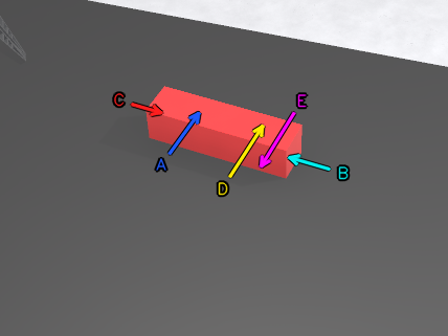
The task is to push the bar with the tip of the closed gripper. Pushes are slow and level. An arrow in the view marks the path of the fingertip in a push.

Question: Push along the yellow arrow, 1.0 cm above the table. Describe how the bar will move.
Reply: It slides, and turns counterclockwise by about 40° (seen from above).

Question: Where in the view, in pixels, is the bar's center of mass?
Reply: [224, 131]
